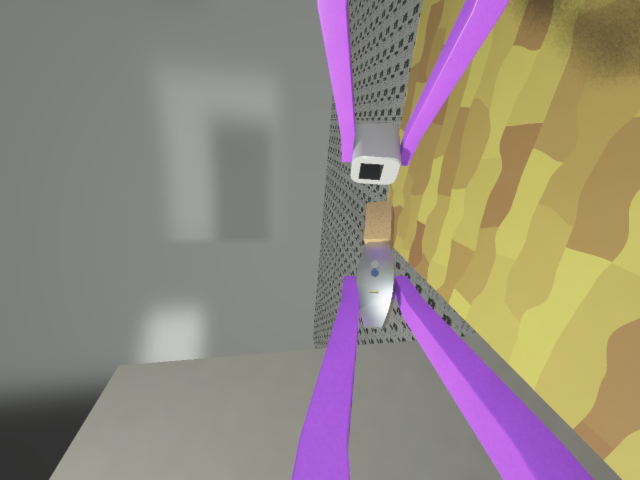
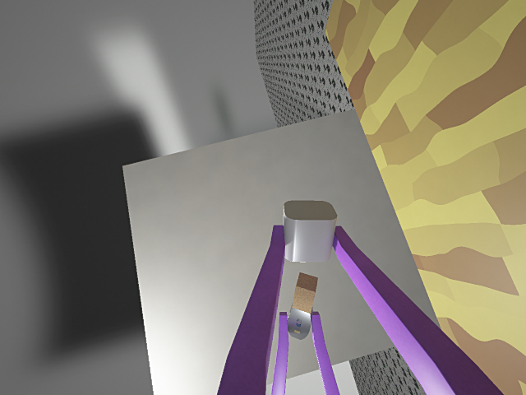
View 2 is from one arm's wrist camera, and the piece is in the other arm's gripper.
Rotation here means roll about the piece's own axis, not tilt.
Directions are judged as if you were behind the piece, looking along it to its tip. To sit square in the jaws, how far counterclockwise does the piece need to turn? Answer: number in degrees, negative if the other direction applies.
-17
